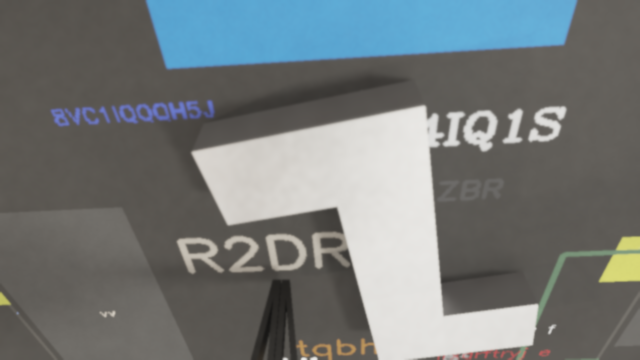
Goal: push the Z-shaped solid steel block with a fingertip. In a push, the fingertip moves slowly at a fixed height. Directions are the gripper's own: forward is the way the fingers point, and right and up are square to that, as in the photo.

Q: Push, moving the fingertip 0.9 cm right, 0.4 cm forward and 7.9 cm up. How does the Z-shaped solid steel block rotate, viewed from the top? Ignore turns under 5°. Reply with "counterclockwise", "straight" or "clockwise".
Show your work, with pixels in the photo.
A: The push goes from (281, 286) to (312, 25).
In the photo, it goes mostly up.
The center of mass is at (393, 251).
The push's line passes left of the center of mass.
Pushing up, left of the center of mass, turns it clockwise.
Answer: clockwise
